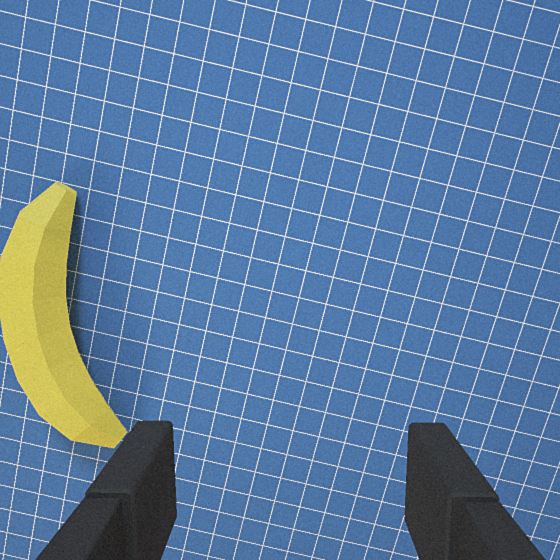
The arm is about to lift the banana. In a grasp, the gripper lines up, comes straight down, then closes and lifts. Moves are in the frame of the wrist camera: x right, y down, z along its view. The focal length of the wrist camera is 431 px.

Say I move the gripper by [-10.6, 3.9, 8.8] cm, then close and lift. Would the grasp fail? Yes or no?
Yes

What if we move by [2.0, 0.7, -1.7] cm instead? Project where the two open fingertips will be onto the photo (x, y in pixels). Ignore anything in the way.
[256, 545] and [535, 549]

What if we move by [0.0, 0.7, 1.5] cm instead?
[188, 471] and [389, 473]

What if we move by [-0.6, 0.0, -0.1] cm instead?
[150, 471] and [382, 473]

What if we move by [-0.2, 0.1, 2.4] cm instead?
[189, 436] and [375, 437]

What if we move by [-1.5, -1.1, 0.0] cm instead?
[112, 425] and [342, 427]

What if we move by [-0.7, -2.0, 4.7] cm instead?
[187, 352] and [345, 353]

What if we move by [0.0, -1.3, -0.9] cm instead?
[165, 428] and [417, 430]
